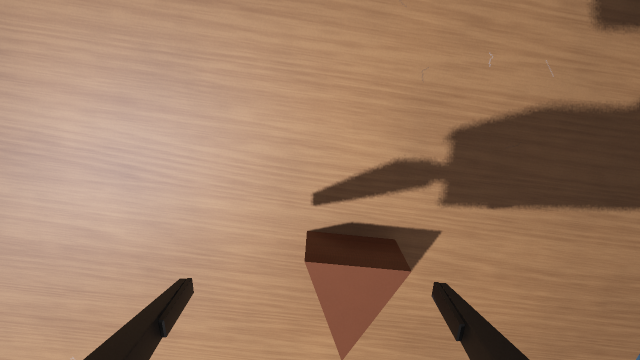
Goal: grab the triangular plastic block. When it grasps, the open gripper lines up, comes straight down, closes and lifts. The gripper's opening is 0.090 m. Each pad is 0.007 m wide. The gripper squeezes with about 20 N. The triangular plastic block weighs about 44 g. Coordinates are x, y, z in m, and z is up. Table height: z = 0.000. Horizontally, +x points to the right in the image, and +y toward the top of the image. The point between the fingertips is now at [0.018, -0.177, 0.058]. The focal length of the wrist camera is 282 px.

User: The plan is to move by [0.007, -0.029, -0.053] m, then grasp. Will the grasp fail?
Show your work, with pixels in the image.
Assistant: Open fingertips: [250, 267] and [404, 270]
Their height above the table: 0.005 m
Way in: clear.
The fingers overlap it by 0.026 m from their tips.
Width at the pads: 0.036 m
Once gripped, the pads press on it about 25° from head-on.
Weight: about 44 g
Center of mass: [349, 281], 0.001 m horizontally from the middle of where it's gripped
The pads can hold that.
Answer: No.

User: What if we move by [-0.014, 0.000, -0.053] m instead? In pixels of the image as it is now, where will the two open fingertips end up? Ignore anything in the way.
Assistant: [208, 221] and [370, 224]

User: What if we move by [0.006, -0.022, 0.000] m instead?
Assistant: [216, 330] and [440, 333]

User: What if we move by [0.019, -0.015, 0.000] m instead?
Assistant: [247, 317] and [475, 320]
